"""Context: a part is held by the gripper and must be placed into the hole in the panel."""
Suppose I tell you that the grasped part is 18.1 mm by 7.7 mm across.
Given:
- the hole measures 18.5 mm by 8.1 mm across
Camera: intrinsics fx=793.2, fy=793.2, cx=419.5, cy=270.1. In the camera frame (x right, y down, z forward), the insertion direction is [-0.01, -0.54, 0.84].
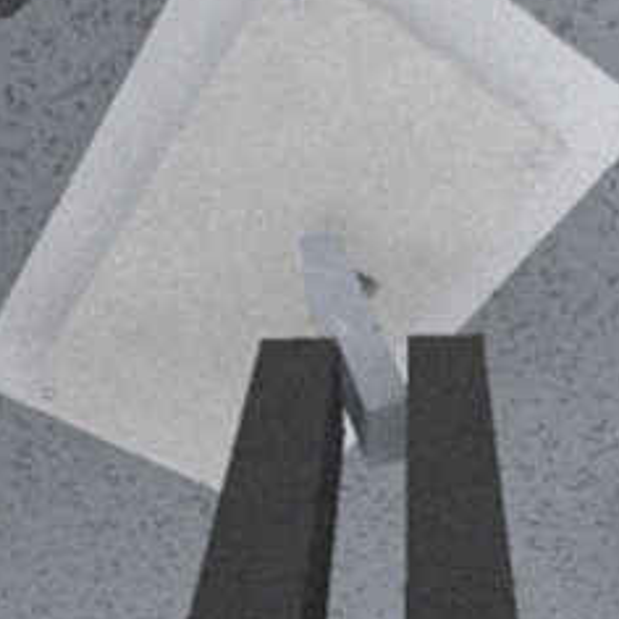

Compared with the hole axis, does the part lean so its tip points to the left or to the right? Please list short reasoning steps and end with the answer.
Tip at (319, 265)
30 mm back along its center line: (361, 369)
If it were straight, that would be at (302, 355)
The difference has a component of 61.0 px to the right
At about 5.6 px/mm, that's 61.0 / 5.6 = 10.9 mm
Its tail end leans asin(10.9 / 30) = 21° that way, so its tip points to the left
So: left
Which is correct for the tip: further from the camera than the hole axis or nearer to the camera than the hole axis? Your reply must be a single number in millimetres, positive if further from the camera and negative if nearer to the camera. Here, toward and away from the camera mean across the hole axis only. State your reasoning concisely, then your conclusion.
Tip at (319, 265), hole at (344, 303)
Gap along the axis ≈ 14.3 mm
Pushed straight in, it lands at (325, 231)
Its miss has a component of 68.6 px nearer to the camera
Scale that way ≈ 3.66 px/mm
Offset = 68.6 / 3.66 = 18.7 mm
So: -18.7
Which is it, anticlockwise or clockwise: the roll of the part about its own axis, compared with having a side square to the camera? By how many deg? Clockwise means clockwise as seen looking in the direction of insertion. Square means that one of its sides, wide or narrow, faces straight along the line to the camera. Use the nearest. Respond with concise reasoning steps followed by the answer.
Across its tip, its midline runs from (303, 268) to (333, 261)
Square to the camera, that would run from (304, 270) to (333, 259)
So it's rolled about 13° clockwise
So: clockwise, 13°
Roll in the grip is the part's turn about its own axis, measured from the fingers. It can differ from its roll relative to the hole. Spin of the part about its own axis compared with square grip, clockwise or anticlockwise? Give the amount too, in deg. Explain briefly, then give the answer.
Across its tip, its midline runs from (303, 268) to (333, 261)
Square in the fingers, that would run from (304, 268) to (333, 261)
So it's rolled about 2° clockwise
So: clockwise, 2°
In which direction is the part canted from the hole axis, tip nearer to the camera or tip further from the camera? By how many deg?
nearer, 7°
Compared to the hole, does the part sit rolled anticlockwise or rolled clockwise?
anticlockwise
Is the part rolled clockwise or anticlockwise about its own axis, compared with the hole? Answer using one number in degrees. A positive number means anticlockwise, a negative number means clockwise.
+37
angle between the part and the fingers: 22°
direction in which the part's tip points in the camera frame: [-0.35, -0.64, 0.69]
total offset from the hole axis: 19.9 mm
